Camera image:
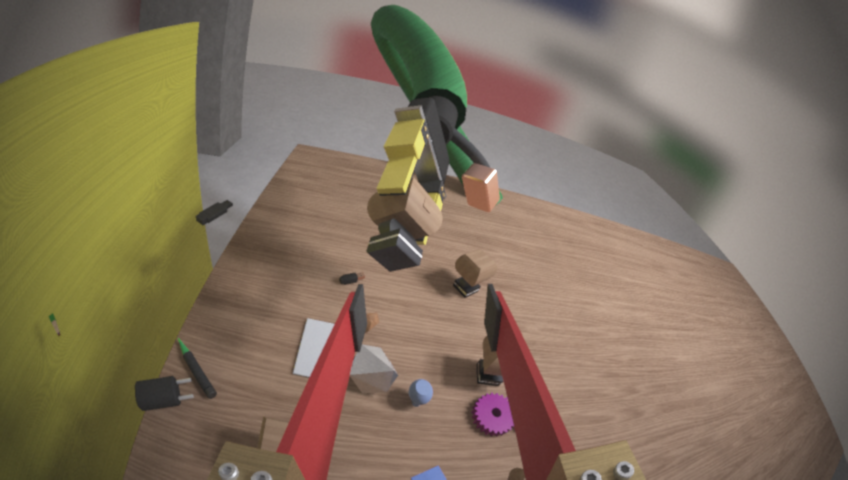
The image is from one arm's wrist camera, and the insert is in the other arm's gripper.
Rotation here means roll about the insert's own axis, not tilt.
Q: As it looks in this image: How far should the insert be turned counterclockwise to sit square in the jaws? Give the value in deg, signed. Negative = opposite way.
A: -19
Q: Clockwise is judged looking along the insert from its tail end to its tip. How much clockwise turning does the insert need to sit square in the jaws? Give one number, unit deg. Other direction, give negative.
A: -19
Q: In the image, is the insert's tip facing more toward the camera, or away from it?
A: Toward
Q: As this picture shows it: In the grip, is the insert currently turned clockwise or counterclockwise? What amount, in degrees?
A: 19 degrees counterclockwise
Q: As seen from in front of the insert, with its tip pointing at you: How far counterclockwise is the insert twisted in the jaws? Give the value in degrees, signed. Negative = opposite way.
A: +19
